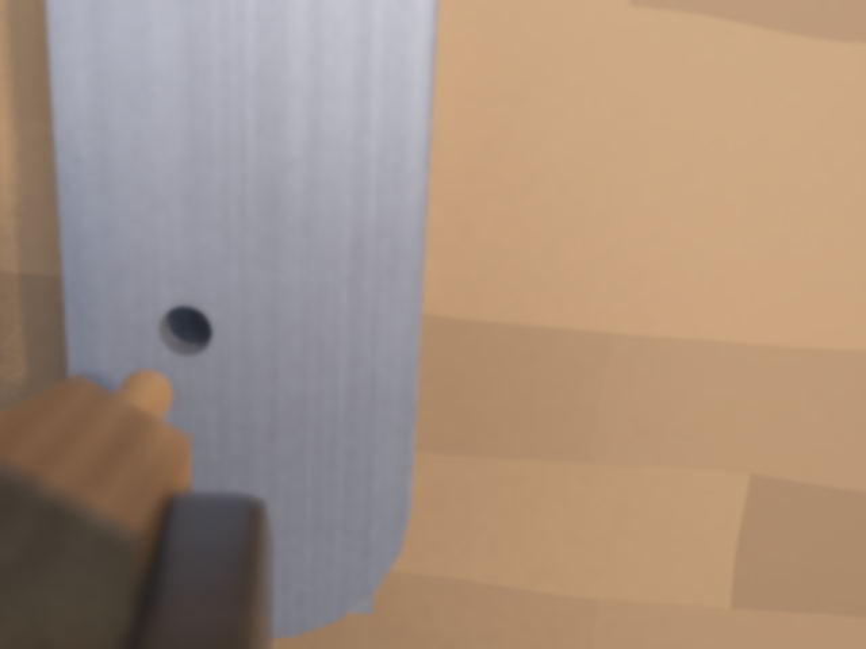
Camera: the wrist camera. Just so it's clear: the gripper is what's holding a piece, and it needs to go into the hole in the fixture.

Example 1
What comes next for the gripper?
It's lined up and straight, so guide it straight in.
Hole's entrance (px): (185, 331)
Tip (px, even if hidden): (147, 391)
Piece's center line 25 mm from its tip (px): (36, 560)
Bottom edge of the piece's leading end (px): (149, 409)
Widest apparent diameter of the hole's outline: 54 px
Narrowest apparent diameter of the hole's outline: 49 px
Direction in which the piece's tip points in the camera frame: [0.00, -0.32, 0.95]
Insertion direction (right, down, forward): [0.00, -0.32, 0.95]
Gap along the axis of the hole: 13.8 mm
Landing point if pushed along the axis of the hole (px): (186, 333)
